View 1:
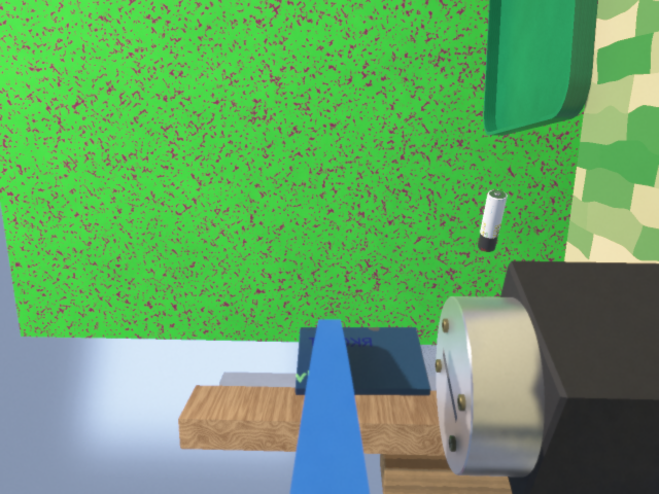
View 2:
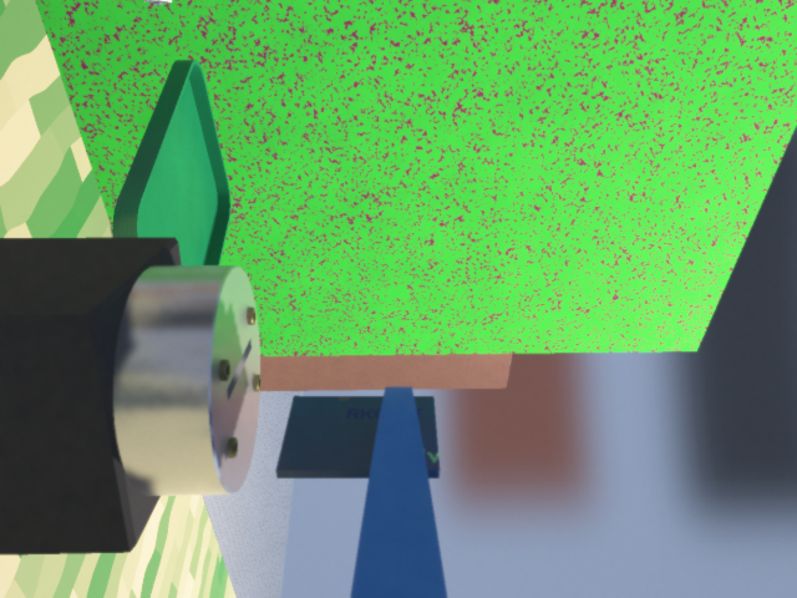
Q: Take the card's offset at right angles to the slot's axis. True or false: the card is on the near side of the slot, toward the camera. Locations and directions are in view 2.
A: False
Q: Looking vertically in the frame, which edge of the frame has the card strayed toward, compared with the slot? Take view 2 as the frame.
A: The bottom edge
